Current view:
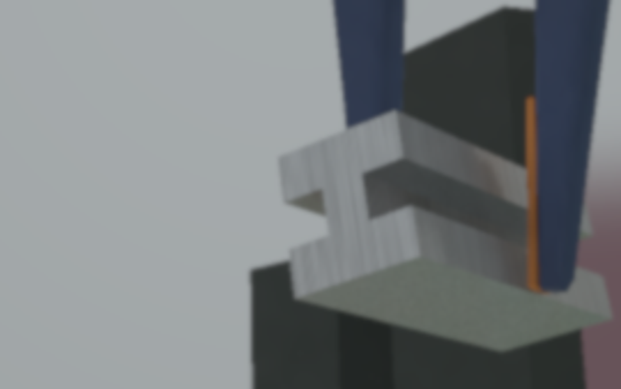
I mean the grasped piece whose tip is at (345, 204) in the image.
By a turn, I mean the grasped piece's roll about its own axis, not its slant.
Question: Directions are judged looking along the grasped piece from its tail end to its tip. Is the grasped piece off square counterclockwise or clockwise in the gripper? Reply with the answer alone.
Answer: Clockwise
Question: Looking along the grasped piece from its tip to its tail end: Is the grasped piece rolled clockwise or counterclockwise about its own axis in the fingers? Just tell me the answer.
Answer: Counterclockwise
